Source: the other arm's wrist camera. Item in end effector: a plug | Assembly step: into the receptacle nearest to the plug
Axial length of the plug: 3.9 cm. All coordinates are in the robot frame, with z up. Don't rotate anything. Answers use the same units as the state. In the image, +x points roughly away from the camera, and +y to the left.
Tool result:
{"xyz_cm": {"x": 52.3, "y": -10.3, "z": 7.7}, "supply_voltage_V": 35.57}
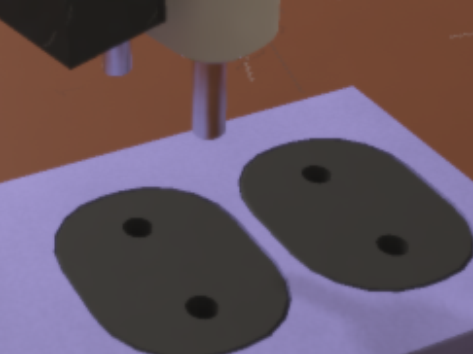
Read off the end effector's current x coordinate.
52.3
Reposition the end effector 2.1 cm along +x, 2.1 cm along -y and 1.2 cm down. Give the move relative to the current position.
{"x": 2.1, "y": -2.1, "z": -1.2}
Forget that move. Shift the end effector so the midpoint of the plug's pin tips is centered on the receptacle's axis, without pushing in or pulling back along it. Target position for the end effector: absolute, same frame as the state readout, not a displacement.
{"x": 51.9, "y": -10.5, "z": 7.7}
